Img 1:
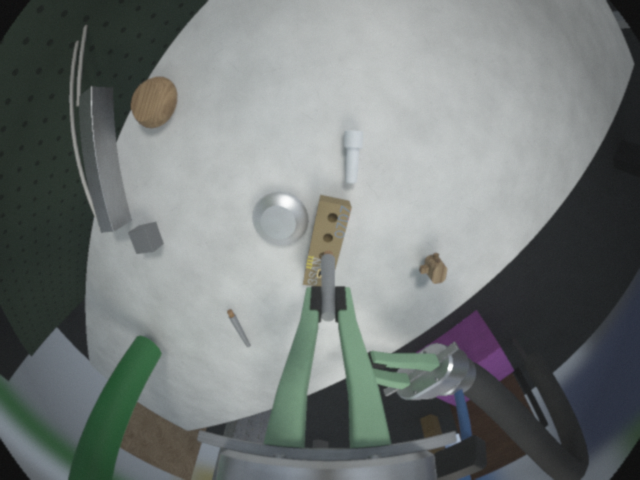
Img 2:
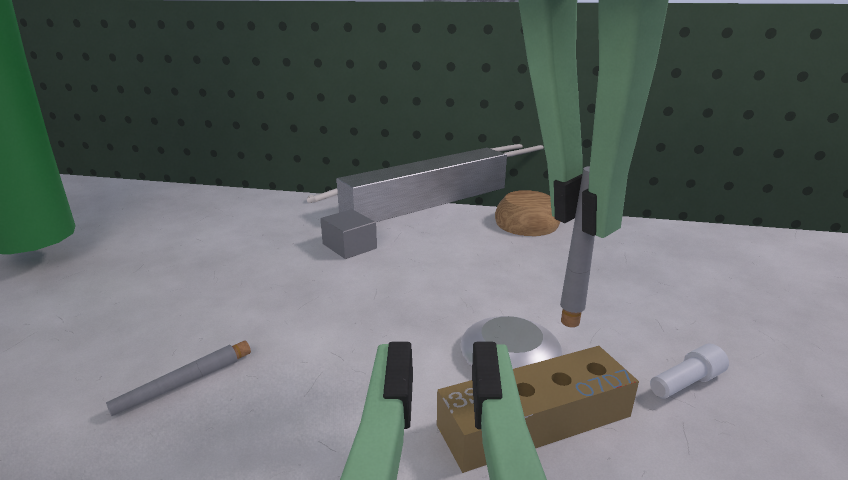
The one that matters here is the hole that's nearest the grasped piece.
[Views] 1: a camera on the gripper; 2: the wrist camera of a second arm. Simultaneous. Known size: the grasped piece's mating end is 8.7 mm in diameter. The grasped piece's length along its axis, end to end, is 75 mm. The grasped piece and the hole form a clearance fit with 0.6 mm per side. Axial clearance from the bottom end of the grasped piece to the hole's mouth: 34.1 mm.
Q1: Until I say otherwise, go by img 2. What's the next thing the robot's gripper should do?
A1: It's lined up and straight, so guide it straight in.
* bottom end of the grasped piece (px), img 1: (328, 254)
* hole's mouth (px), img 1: (328, 237)
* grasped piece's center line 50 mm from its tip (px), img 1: (328, 290)
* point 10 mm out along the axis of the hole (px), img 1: (328, 242)
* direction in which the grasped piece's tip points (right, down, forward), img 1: [0.03, -0.42, 0.91]
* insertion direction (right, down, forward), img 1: [0.03, -0.42, 0.91]
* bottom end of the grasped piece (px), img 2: (570, 322)
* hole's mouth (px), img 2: (561, 378)
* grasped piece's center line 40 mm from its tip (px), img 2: (581, 246)
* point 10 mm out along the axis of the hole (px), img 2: (563, 363)
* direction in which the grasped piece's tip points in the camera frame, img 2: [0.00, 0.90, 0.43]
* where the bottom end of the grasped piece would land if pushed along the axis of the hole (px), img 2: (561, 378)
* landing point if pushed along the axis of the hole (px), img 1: (328, 237)
